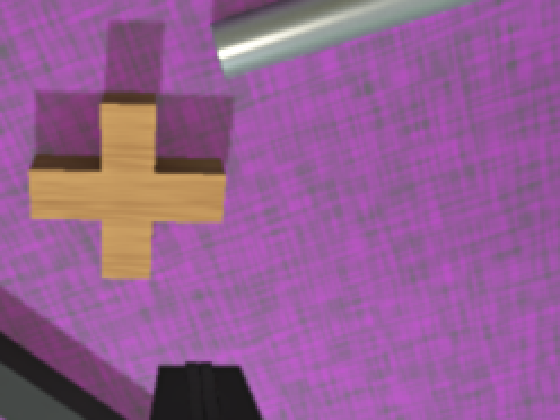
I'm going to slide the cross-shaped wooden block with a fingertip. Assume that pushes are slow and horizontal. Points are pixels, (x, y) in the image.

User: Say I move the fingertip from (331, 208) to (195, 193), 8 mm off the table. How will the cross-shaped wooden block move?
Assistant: It slides along with almost no turn.
